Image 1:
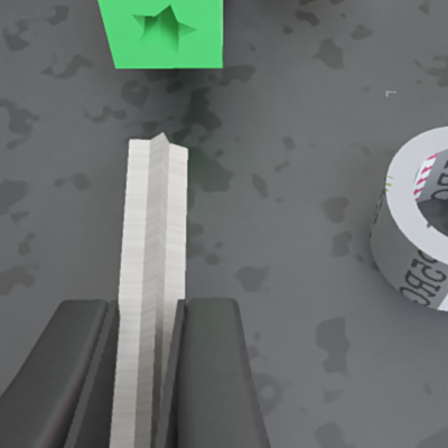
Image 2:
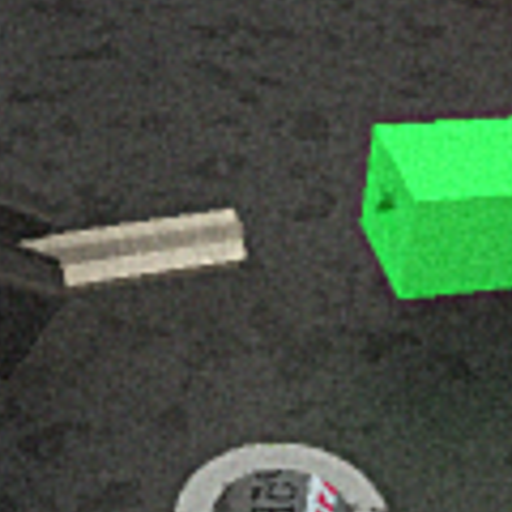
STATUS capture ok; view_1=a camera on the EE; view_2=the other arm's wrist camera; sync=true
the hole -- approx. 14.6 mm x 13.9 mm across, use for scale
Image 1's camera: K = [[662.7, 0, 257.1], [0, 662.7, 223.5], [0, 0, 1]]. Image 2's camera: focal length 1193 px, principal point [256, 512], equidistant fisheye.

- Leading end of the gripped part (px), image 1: [157, 148]
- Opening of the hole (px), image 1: [163, 29]
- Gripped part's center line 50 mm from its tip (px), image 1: [145, 395]
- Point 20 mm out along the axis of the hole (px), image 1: [158, 100]
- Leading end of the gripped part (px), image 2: [239, 238]
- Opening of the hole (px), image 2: [386, 212]
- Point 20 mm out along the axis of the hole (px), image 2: [289, 222]
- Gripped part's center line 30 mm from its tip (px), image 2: [86, 261]
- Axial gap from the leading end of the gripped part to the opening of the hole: 0.030 m
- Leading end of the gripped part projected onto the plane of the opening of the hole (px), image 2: [385, 223]
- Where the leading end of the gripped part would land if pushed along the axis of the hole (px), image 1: [164, 39]
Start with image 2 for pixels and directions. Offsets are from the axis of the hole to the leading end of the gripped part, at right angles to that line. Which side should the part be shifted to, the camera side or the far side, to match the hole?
The camera side, 2 mm.
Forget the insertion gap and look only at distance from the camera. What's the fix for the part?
Move it toward the camera.
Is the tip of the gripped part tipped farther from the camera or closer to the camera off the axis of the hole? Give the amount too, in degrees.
0.0 degrees
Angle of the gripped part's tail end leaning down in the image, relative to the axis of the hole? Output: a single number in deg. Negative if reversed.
1.3
